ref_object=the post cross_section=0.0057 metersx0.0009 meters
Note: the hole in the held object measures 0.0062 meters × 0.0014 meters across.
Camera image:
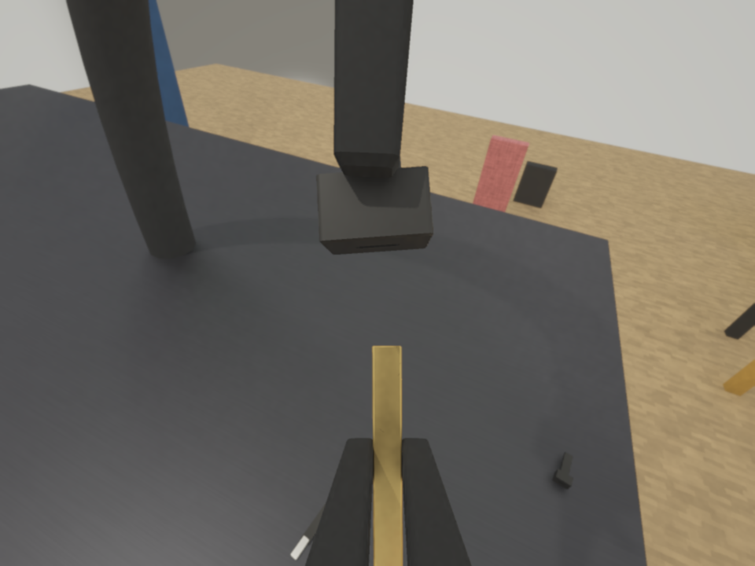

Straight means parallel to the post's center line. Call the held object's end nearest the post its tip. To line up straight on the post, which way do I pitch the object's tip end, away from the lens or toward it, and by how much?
Away from the lens, 5.0°
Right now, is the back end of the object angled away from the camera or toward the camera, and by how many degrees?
Away from the camera, 5.0 degrees
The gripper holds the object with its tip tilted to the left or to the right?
The tip is tilted to the right.
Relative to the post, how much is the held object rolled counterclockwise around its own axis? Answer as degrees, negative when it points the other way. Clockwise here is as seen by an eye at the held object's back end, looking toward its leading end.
-0.6
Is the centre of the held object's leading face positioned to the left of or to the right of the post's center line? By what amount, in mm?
1.4 mm left
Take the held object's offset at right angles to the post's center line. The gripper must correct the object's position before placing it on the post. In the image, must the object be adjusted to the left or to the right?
To the right
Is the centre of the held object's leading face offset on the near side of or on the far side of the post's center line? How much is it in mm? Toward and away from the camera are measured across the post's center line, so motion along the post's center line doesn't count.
19.5 mm to the near side
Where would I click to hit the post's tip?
(386, 345)
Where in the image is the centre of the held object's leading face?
(377, 246)
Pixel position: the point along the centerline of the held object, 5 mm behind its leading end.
(375, 211)
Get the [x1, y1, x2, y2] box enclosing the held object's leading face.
[318, 234, 434, 255]
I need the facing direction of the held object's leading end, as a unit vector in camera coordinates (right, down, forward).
[0.07, 0.99, -0.08]
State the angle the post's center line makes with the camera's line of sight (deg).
79.6
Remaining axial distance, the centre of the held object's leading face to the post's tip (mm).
17.5 mm
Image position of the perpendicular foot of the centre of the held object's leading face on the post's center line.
(386, 256)
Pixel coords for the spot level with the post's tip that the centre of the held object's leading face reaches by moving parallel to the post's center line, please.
(378, 371)
